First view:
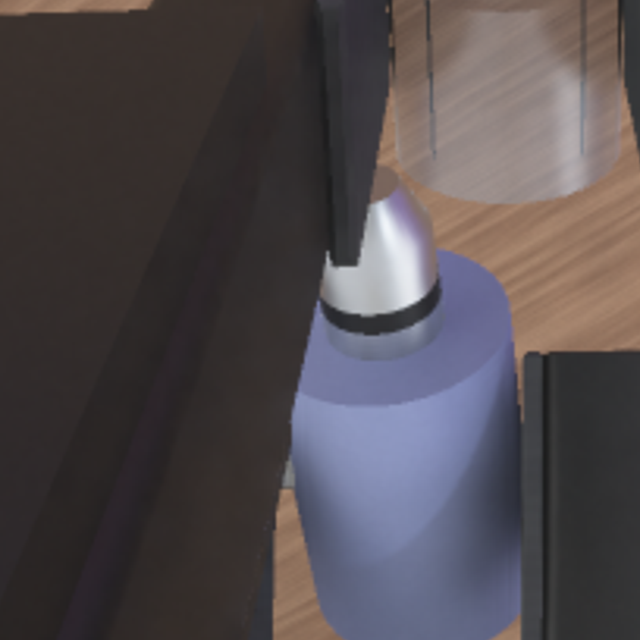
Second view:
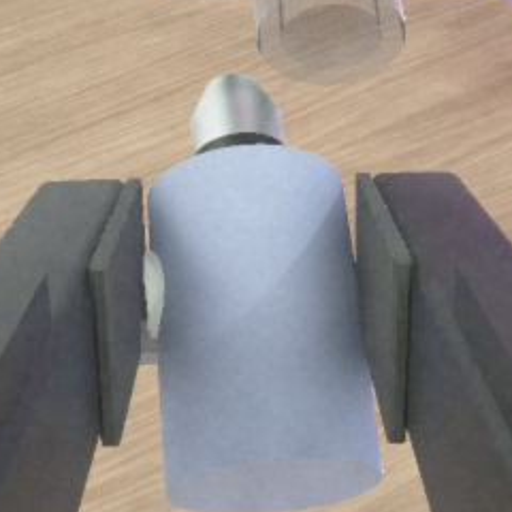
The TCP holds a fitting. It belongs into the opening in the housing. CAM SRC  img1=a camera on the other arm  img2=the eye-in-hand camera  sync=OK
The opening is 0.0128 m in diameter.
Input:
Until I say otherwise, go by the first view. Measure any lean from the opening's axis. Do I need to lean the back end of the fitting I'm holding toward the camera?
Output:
Yes.
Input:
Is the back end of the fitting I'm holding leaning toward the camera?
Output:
No.
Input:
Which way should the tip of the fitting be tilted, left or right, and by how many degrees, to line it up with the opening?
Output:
Right, 5 degrees
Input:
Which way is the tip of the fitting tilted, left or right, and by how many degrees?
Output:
Left, 5 degrees
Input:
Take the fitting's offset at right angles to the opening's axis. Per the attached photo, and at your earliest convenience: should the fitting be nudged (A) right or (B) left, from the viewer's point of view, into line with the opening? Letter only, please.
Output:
A
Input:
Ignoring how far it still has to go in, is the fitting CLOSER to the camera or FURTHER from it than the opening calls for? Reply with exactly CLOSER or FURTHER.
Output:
FURTHER
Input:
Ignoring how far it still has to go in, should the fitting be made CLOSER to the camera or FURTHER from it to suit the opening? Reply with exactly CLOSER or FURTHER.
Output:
CLOSER
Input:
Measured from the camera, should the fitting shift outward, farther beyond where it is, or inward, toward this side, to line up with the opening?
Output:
Inward
